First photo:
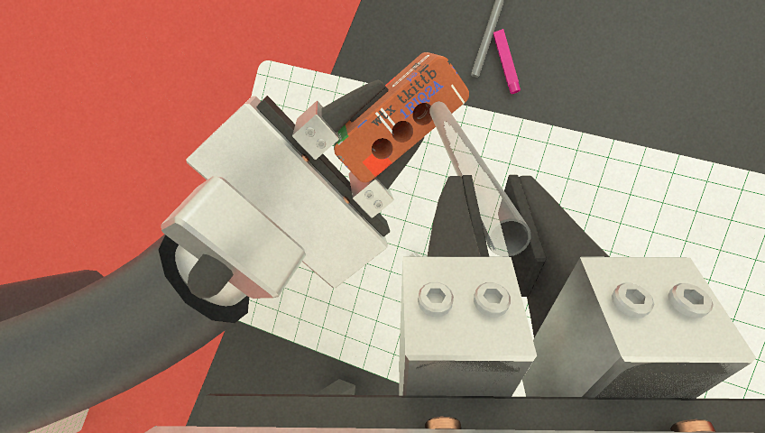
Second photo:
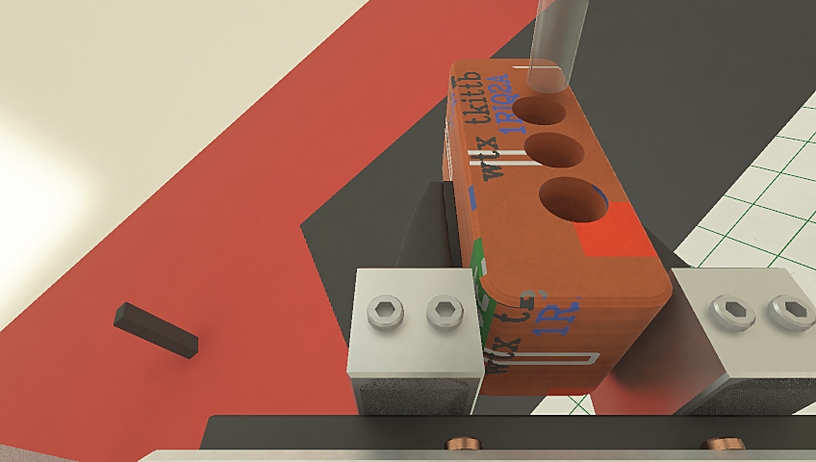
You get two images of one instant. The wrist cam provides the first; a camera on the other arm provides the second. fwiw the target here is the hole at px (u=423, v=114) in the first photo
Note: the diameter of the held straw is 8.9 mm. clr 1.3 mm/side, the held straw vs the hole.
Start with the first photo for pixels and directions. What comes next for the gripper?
Tilt the held straw's rear end 9° right, pivoting on its tip. Move the held straw 7 mm left and 2 mm down in the image. Then slide it straight in.
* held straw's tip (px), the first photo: (438, 110)
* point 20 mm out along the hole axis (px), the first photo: (433, 122)
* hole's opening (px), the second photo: (538, 110)
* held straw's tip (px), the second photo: (547, 80)
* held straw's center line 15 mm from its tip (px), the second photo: (561, 12)
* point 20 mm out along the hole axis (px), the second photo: (564, 11)
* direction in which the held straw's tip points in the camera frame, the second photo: [0.10, 0.58, 0.81]
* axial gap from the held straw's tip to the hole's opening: 3 mm
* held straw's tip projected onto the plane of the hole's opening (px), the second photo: (544, 93)
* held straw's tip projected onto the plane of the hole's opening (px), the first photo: (436, 109)

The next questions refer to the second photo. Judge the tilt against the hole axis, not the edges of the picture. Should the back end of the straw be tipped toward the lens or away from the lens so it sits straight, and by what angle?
Away from the lens, 8°
